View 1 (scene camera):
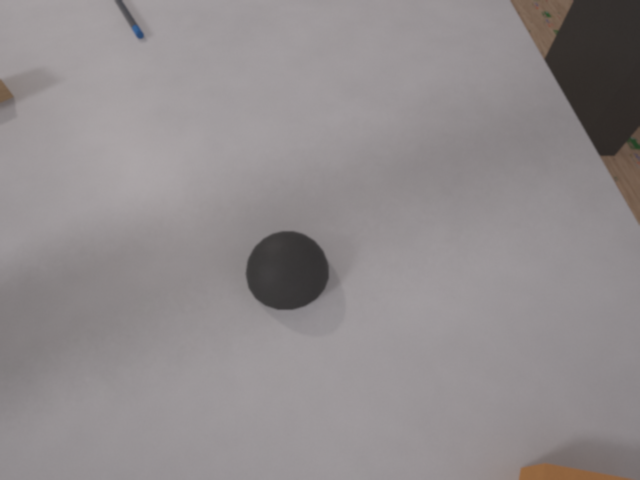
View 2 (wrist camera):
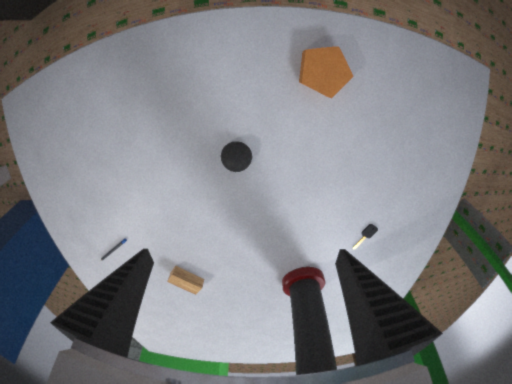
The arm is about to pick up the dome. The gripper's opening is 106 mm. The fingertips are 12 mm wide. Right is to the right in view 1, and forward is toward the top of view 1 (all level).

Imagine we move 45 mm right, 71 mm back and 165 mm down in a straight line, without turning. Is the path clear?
Yes.
